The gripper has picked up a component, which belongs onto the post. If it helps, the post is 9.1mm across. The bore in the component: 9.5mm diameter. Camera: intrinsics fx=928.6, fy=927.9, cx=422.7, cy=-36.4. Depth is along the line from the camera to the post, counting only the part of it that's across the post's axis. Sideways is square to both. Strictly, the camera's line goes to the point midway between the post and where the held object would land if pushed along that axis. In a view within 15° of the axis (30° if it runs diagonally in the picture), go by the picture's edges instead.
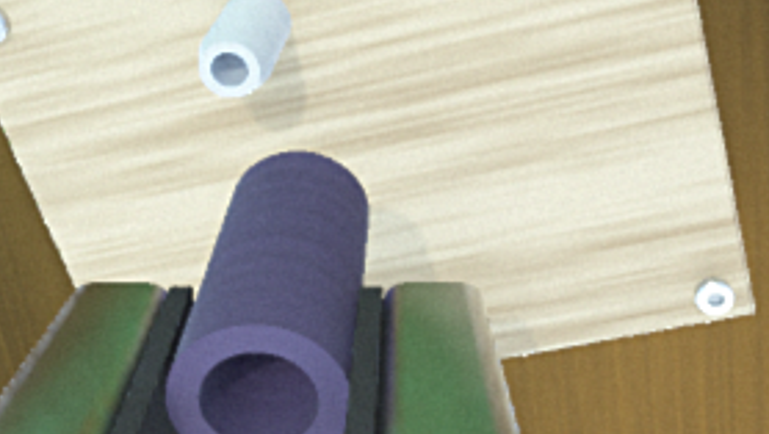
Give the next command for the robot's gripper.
Tilt the component's tail end 2° left, pivoting on its leading end. Shift the component 13.3 mm left and 4.6 mm toward the camera. Then slide it straight on.

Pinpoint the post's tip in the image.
(229, 70)

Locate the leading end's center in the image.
(300, 210)

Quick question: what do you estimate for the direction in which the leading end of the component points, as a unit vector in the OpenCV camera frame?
[0.00, -0.32, 0.95]

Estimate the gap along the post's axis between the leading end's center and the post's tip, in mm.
13.8

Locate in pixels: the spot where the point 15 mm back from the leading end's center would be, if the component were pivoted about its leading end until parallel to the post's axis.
(271, 305)

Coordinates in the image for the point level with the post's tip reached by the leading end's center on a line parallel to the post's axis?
(320, 144)
